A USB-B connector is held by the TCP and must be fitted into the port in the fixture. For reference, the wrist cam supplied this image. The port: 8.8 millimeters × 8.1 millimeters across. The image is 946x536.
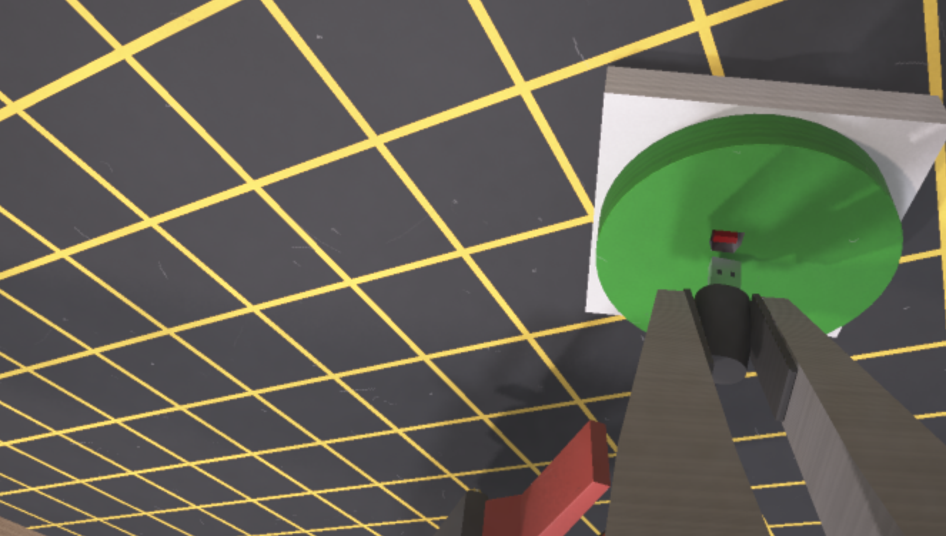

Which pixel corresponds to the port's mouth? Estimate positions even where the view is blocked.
[725, 241]
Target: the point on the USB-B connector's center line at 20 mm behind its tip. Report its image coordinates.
[721, 322]
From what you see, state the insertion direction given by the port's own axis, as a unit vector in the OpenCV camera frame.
[0.09, -0.71, 0.70]
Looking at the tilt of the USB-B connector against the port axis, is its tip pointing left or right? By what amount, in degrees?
5° right
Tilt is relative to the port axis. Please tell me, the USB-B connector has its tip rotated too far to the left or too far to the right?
Too far to the right.
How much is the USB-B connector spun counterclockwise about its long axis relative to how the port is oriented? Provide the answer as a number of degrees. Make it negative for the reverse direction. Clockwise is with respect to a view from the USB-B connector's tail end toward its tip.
-1
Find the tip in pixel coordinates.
[723, 267]
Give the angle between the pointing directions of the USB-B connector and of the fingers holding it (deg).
22
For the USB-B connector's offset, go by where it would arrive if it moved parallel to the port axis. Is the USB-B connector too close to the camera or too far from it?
Too far
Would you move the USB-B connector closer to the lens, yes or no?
Yes
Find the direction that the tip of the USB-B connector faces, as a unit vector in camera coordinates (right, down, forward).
[0.19, -0.70, 0.69]
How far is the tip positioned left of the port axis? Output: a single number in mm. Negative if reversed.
+1.2
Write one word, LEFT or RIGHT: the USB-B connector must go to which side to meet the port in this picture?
RIGHT
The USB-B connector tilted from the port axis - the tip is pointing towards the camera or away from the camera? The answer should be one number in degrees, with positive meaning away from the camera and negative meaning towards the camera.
+2
